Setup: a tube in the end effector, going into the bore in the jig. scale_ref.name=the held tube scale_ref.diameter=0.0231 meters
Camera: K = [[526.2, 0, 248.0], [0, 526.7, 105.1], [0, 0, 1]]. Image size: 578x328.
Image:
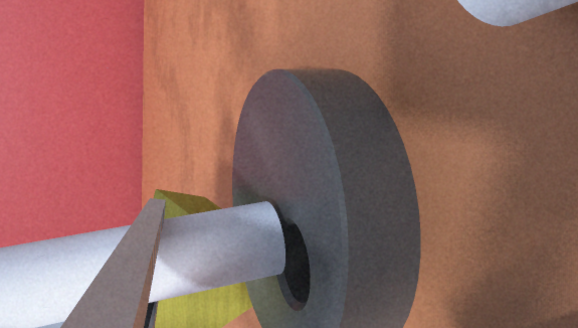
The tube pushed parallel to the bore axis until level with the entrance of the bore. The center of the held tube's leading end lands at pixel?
(276, 236)
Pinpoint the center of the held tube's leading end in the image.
(272, 237)
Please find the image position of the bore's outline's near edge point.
(306, 262)
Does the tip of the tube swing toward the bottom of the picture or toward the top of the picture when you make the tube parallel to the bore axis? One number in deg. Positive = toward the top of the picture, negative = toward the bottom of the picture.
-4
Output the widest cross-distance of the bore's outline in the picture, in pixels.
80
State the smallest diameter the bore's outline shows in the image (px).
29
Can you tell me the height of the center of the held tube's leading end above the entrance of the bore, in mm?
2
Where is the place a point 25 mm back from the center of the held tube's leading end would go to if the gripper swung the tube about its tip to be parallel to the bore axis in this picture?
(196, 245)
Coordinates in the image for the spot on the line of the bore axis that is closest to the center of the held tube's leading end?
(285, 264)
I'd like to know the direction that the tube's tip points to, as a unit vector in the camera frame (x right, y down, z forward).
[0.95, -0.11, 0.29]
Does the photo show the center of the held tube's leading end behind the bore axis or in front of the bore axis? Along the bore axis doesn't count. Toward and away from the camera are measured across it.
behind
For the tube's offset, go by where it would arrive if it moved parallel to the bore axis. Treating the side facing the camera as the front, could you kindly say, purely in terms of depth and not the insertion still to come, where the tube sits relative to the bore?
Behind it
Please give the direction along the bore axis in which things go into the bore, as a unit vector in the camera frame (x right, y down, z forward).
[0.94, -0.02, 0.33]
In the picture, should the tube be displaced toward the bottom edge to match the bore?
Yes
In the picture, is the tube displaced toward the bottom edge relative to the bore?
No
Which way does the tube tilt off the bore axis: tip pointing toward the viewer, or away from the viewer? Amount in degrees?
3 deg toward
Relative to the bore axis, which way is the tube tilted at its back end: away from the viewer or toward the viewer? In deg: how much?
3 deg away
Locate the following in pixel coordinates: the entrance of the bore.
(290, 263)
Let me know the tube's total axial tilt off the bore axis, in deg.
6
